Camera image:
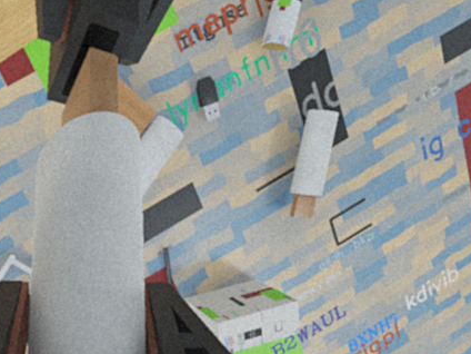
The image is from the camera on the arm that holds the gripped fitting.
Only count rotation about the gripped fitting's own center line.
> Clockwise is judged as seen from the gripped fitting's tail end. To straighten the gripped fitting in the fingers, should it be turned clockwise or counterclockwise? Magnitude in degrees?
20° counterclockwise
